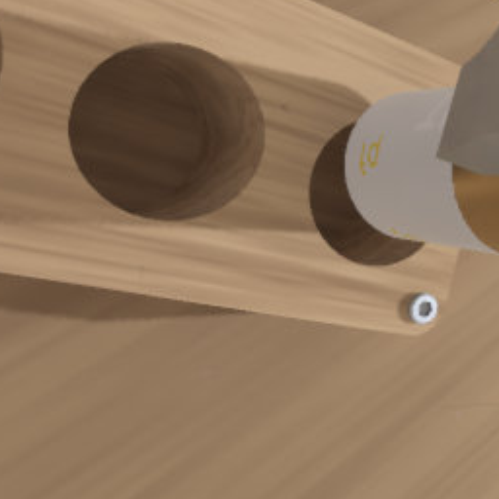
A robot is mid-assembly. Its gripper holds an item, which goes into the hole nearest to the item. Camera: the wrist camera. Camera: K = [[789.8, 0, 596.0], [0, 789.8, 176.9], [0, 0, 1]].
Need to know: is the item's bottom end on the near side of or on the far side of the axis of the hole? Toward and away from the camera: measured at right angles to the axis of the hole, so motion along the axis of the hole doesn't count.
Far side

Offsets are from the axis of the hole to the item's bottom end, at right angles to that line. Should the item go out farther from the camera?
No

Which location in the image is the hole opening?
[382, 191]

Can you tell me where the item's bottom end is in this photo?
[413, 165]

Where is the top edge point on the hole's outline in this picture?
[385, 117]

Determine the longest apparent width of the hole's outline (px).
149

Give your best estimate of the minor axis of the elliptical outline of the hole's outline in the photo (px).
136

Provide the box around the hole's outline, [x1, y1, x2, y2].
[309, 117, 446, 266]

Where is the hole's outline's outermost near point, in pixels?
[309, 189]

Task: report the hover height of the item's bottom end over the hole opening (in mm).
9.3

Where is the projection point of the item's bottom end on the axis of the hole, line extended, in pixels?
[407, 193]

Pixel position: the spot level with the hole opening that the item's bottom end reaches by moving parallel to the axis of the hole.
[387, 164]
